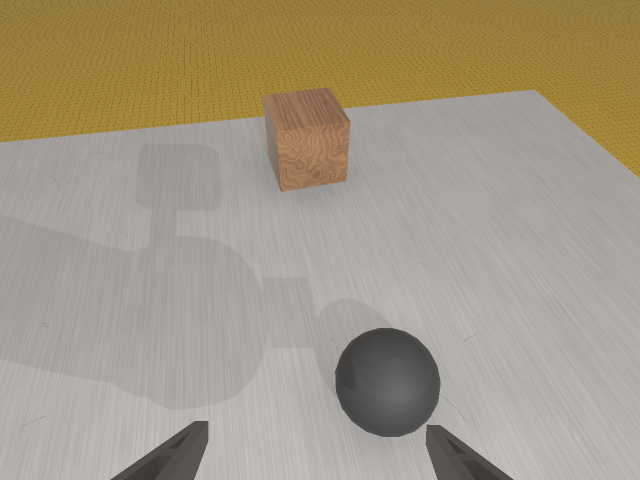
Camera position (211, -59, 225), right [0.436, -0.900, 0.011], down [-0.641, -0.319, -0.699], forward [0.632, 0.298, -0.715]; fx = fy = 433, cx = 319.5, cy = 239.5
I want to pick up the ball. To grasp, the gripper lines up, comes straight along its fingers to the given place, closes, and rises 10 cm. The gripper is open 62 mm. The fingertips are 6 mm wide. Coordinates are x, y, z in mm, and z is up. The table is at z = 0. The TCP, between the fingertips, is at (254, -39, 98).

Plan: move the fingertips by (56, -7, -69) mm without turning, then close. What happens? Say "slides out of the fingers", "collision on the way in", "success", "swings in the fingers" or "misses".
success
